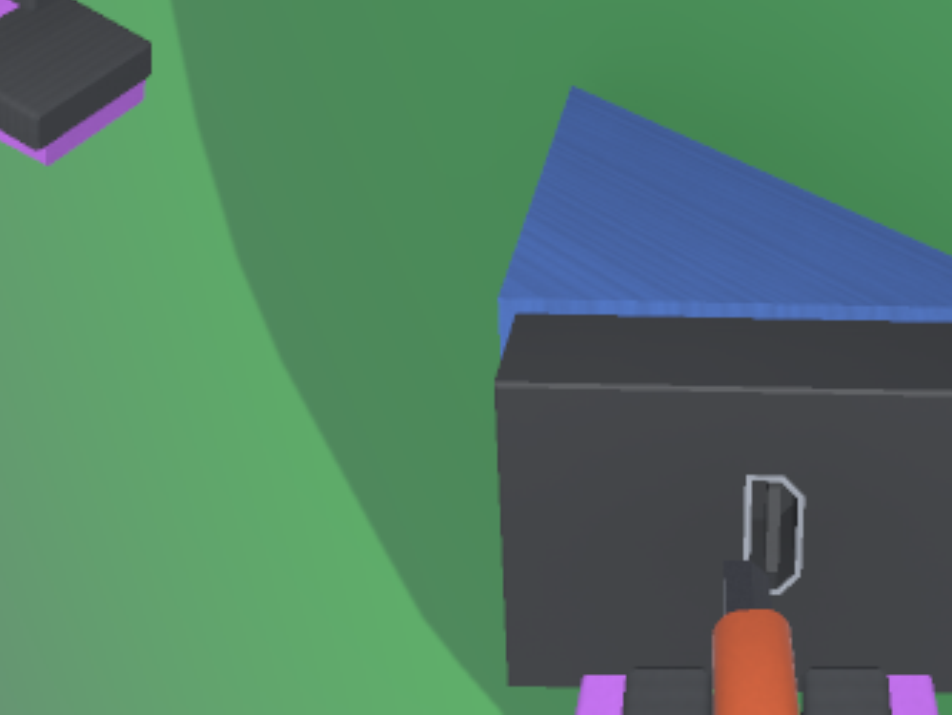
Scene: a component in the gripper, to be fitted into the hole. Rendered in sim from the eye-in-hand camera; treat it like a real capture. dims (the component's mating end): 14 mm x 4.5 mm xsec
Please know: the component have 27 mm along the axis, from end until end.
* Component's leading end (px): (746, 620)
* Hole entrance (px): (773, 536)
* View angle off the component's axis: 43.0°
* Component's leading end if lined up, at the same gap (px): (774, 606)
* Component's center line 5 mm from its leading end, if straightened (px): (745, 669)
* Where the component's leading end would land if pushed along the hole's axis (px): (747, 549)
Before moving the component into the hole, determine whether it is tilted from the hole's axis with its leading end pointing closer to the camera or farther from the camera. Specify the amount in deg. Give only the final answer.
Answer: 7.0° farther
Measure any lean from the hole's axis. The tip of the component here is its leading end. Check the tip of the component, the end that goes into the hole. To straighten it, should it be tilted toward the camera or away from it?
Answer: Toward the camera
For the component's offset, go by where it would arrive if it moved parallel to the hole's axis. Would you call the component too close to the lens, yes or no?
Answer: No
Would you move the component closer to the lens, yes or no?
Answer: Yes
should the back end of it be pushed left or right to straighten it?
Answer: left
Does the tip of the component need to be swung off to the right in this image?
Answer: Yes.
